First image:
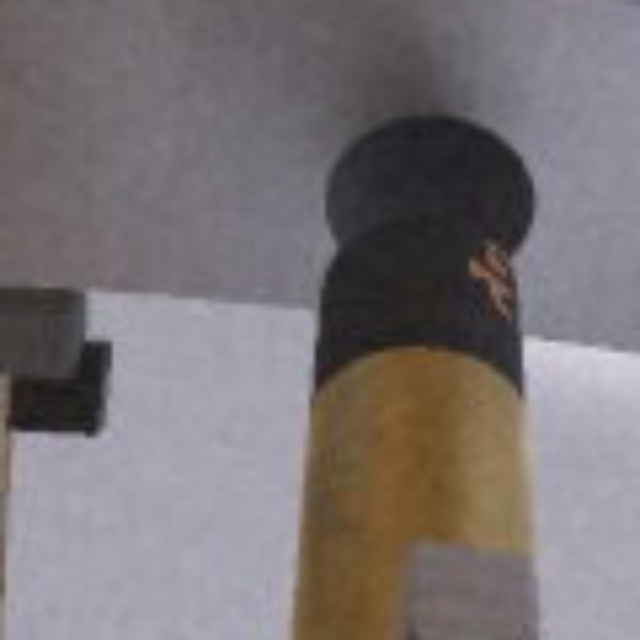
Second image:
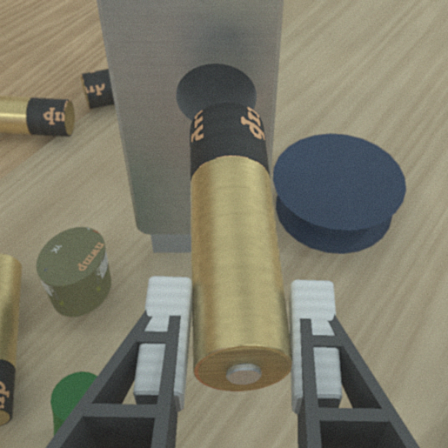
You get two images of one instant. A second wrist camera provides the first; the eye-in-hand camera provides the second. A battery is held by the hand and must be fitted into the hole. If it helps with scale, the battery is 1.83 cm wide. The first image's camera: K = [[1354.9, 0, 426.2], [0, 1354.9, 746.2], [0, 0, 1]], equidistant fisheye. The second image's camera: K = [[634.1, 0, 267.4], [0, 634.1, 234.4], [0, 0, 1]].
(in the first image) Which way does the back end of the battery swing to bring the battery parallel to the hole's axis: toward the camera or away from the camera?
toward
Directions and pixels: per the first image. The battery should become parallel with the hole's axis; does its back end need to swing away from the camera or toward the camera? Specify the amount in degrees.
toward, 2.2°
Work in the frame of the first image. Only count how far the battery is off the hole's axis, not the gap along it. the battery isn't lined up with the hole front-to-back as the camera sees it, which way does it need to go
forward, toward the camera
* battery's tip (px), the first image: (419, 295)
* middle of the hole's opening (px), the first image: (430, 205)
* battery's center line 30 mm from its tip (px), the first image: (417, 532)
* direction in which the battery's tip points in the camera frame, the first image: [0.00, -0.84, 0.55]
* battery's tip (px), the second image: (227, 130)
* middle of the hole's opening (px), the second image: (216, 97)
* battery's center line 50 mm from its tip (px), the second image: (238, 301)
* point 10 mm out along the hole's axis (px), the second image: (216, 123)
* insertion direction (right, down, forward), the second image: [-0.05, -0.78, 0.63]
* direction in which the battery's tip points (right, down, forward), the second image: [-0.09, -0.78, 0.62]
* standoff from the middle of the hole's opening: 12.0 mm
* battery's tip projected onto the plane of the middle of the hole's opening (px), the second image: (226, 99)
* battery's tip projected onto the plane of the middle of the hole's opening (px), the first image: (419, 226)
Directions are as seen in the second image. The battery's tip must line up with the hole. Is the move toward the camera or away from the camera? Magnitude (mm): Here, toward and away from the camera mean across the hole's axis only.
toward, 0.6 mm
